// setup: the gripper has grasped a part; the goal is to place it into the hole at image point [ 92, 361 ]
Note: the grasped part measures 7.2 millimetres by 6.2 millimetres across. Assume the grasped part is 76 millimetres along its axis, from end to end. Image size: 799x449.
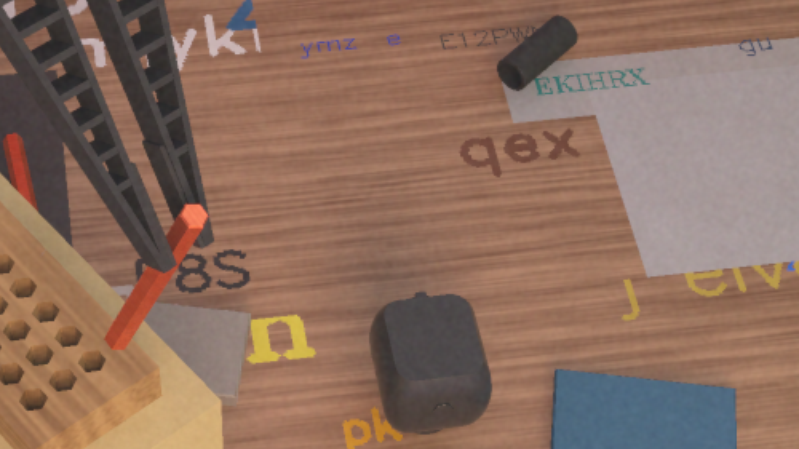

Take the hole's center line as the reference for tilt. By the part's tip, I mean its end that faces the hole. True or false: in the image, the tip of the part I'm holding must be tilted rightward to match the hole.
True
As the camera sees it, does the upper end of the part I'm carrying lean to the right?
Yes
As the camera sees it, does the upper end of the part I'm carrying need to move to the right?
No
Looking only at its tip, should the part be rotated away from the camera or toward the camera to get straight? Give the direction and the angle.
Toward the camera, 14°
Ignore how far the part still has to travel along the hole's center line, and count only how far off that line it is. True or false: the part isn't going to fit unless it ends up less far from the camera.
False
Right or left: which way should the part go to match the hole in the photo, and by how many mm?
Left, 7.4 mm
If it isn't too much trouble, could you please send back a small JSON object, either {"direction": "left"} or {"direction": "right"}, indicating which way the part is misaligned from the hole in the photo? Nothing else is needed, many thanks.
{"direction": "right"}
